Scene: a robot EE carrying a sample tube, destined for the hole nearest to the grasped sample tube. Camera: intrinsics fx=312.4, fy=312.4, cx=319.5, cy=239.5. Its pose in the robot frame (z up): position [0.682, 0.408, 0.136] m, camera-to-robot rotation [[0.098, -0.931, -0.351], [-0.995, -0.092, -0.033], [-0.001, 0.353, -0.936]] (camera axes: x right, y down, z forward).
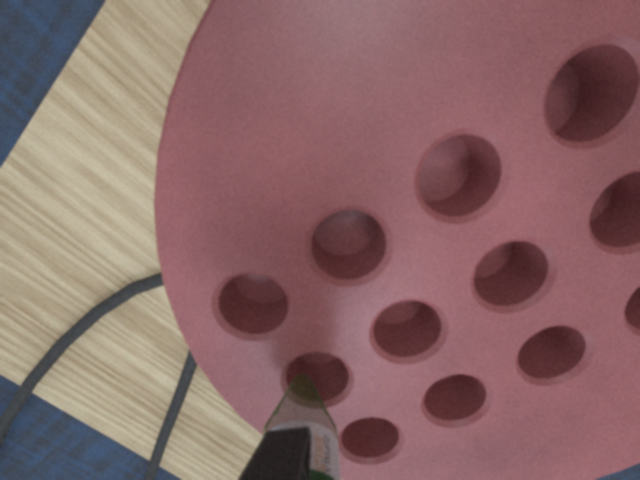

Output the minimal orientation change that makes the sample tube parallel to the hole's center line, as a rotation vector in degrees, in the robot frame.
[-2, 3, 0]
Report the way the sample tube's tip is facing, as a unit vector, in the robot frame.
[0.06, 0.03, -1.00]
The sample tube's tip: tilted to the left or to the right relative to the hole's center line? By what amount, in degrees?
left, 2°
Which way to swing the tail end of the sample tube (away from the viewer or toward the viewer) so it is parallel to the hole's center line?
toward
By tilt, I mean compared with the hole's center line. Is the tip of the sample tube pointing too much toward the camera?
Yes
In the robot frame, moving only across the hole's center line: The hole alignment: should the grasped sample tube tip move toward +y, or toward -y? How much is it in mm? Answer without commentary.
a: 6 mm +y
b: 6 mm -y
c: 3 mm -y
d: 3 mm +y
b
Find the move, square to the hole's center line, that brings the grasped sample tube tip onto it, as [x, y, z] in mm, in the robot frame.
[-0.9, -6.3, 0.0]
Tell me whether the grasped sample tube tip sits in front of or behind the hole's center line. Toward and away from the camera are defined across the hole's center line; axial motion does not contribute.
in front
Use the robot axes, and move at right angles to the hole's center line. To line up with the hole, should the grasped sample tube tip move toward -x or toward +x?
-x
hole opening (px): [317, 381]
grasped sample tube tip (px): [302, 379]
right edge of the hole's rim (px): [349, 382]
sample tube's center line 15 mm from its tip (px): [301, 412]
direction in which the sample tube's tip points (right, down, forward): [-0.02, -0.41, 0.91]
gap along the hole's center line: 0 mm
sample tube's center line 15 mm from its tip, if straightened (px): [300, 410]
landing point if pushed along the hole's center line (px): [302, 378]
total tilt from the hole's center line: 4°
